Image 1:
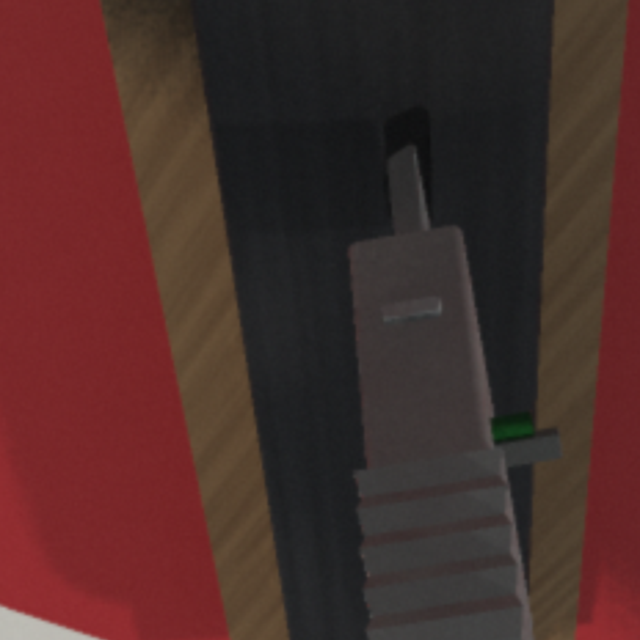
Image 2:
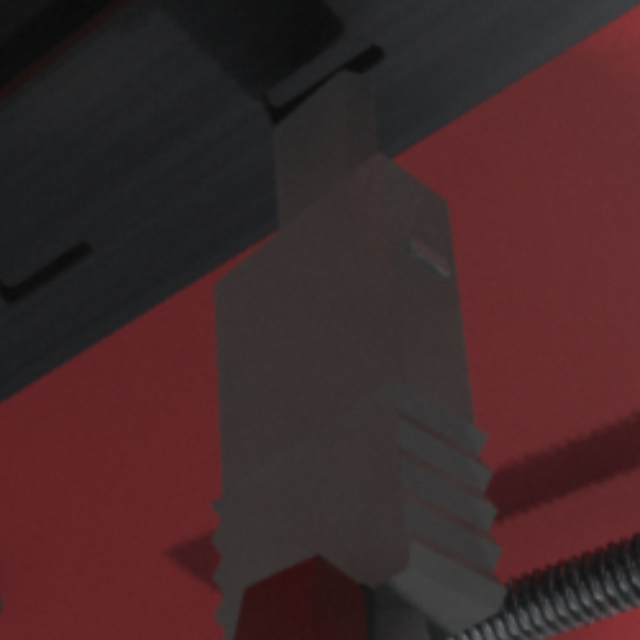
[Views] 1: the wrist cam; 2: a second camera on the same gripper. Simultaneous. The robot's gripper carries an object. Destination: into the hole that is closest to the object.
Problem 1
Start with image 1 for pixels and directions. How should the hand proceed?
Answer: Turn the object 7° clockwise, as seen from its back end. Then slide it straight in.

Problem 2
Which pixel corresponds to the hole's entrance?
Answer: (407,172)

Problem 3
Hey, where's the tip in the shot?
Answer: (409,198)

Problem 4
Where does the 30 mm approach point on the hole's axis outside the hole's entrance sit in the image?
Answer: (442,491)

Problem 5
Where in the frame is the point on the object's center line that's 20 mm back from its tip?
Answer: (432,406)

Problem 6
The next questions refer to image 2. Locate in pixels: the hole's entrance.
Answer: (318,80)

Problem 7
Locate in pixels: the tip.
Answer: (316,106)

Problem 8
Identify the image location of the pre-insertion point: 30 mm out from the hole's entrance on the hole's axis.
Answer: (344,409)

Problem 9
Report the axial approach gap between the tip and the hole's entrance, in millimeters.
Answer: 2.4

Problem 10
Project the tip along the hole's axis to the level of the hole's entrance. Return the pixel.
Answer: (314,82)

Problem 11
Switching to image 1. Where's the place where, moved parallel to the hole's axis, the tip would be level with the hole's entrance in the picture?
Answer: (407,175)
